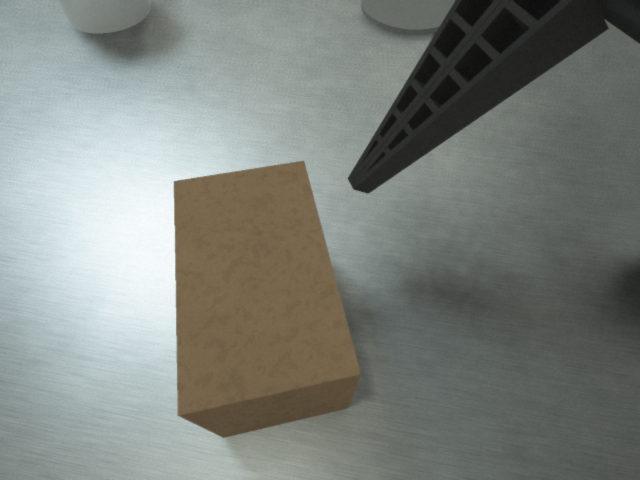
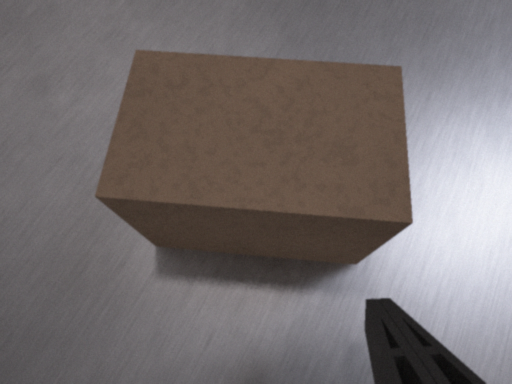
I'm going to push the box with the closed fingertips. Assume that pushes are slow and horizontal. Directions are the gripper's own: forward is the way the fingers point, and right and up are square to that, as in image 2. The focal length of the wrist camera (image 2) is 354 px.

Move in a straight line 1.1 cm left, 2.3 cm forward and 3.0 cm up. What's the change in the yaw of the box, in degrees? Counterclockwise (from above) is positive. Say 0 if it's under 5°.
13

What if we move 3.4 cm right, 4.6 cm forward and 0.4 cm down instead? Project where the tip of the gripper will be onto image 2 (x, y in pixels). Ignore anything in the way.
[419, 250]

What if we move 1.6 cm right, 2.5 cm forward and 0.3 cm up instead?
[398, 262]

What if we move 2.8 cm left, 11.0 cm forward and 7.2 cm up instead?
[259, 71]

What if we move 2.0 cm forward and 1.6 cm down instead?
[355, 318]

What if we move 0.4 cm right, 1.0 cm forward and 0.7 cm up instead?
[380, 273]
